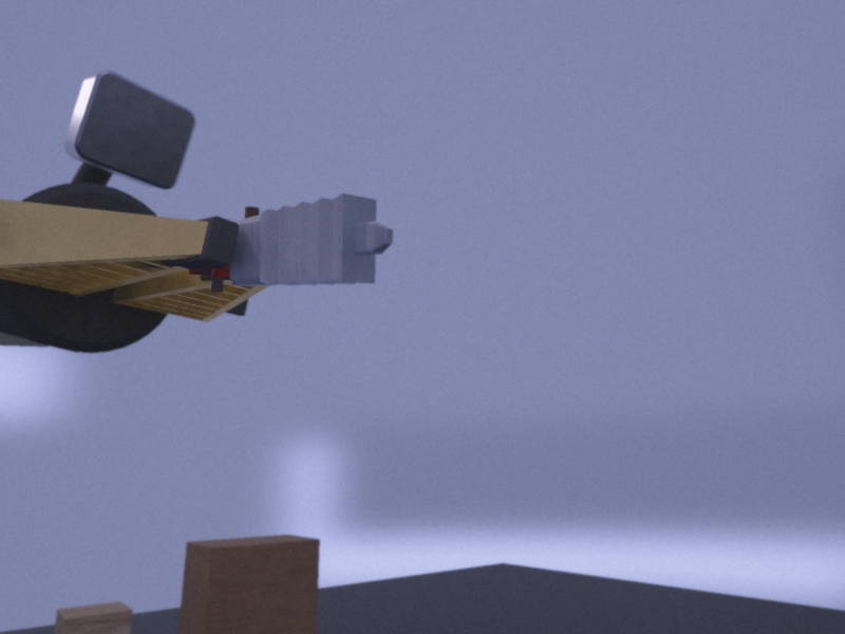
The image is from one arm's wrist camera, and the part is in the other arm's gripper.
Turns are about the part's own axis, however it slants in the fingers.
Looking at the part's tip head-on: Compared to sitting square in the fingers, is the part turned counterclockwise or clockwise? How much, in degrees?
counterclockwise, 12°
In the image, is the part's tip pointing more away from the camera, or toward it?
toward
